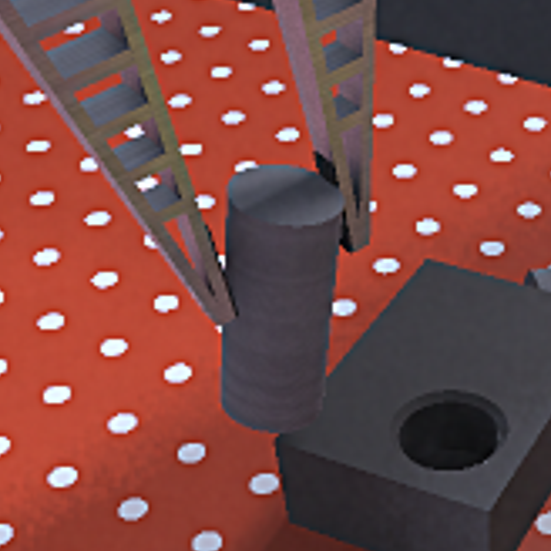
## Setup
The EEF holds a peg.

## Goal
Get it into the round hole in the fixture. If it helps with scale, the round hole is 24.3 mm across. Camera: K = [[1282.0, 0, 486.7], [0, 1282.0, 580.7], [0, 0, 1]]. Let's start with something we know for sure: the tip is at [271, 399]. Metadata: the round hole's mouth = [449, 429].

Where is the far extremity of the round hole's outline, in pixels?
[443, 396]
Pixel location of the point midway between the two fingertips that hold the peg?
[288, 278]
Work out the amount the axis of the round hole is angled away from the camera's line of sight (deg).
48
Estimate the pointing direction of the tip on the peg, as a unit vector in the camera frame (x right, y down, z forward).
[-0.17, 0.68, 0.71]
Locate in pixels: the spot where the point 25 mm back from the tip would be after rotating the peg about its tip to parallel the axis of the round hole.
[255, 310]
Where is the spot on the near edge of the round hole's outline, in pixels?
[455, 464]
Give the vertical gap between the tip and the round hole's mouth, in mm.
13
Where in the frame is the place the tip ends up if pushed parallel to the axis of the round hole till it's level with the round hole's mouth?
[279, 440]
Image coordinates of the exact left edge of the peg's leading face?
[219, 397]
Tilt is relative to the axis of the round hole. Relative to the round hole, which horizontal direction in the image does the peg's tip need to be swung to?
Right
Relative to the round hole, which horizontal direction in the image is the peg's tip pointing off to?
Left
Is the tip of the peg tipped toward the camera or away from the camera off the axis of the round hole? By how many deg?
2° toward
